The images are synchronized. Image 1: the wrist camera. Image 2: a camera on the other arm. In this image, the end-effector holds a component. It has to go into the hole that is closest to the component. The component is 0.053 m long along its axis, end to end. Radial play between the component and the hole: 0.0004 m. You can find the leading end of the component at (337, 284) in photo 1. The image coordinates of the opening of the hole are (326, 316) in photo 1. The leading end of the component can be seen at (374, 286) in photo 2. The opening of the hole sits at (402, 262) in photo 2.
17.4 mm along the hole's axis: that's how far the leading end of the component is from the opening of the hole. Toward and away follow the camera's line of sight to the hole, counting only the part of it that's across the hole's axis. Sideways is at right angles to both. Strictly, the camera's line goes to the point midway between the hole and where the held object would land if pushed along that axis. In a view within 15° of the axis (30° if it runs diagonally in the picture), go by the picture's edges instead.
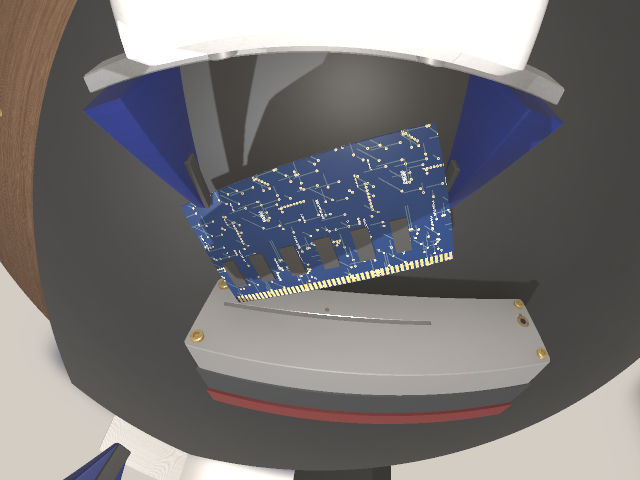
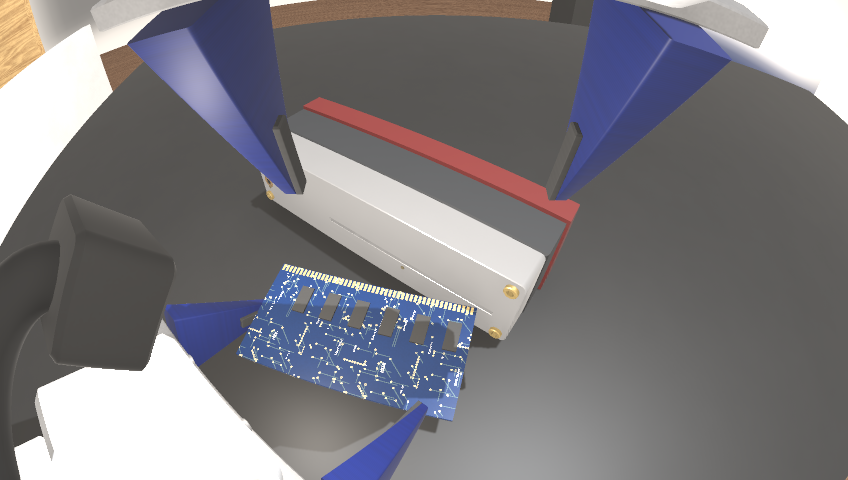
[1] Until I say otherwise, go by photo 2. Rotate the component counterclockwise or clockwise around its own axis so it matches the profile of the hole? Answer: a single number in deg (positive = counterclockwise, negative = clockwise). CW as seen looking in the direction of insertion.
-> -0.8
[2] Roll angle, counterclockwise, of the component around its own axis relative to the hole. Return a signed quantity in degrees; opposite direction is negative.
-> +0.8
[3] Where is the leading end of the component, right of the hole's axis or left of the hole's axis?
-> Left
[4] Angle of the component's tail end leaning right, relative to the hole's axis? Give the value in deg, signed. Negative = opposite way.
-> +19.3
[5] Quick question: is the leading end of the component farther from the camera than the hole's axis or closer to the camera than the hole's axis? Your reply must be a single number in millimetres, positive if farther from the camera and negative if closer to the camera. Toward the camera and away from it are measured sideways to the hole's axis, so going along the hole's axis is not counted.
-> +4.6
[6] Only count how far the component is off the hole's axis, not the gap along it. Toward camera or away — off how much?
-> 4.6 mm away from the camera.
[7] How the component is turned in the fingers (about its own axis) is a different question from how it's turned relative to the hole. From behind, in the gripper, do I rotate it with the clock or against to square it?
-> against
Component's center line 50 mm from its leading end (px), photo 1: (291, 170)
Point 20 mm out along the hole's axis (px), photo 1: (327, 284)
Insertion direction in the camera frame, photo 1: [-0.02, 0.83, 0.55]
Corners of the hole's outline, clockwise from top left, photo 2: (332, 218), (488, 310), (487, 312), (332, 221)
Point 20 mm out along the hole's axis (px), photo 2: (376, 289)
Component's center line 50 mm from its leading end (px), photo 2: (336, 384)
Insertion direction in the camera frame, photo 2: [0.57, -0.60, 0.56]
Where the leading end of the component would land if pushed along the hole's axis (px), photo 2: (396, 262)
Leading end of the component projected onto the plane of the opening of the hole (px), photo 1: (334, 312)
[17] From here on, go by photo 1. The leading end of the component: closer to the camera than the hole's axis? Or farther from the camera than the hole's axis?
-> Farther
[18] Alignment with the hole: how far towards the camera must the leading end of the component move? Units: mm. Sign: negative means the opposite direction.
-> +3.2
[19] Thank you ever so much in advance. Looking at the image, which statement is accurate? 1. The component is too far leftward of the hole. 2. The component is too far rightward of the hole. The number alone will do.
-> 2
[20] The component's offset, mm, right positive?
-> 3.8 mm
